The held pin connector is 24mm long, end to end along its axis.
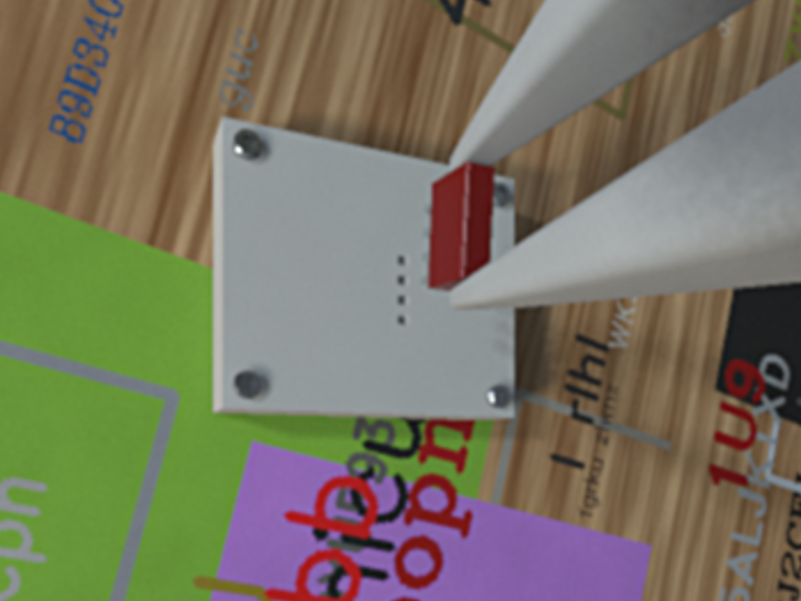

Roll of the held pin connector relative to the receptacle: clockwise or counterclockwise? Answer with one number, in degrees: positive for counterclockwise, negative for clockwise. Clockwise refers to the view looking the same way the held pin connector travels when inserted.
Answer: 0
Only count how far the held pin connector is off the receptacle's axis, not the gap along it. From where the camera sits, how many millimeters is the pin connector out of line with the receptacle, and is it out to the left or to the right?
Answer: 4.6 mm, to the left
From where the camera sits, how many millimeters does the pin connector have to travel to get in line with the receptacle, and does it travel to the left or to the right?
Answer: 4.6 mm, to the right
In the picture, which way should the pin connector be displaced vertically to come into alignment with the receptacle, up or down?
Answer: Down
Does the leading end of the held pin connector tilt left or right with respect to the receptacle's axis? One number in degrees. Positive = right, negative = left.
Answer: 0
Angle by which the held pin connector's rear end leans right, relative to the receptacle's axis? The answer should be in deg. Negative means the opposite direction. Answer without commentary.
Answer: 0
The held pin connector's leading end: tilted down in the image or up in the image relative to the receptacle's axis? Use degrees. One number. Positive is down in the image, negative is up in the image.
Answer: -6
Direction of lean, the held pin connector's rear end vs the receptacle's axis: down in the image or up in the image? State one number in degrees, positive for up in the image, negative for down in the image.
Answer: -6
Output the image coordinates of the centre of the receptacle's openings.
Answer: (402, 289)
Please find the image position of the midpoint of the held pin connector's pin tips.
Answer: (426, 245)
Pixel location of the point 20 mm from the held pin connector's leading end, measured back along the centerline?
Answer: (469, 226)
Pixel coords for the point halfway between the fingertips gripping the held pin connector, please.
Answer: (457, 235)
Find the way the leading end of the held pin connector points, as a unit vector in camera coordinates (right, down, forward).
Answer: [-0.43, -0.10, 0.90]
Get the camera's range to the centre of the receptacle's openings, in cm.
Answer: 17.6 cm
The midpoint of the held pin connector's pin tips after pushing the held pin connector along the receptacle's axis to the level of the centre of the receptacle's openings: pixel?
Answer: (385, 273)
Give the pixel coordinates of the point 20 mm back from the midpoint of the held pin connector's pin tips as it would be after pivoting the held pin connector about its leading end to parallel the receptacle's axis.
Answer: (469, 216)
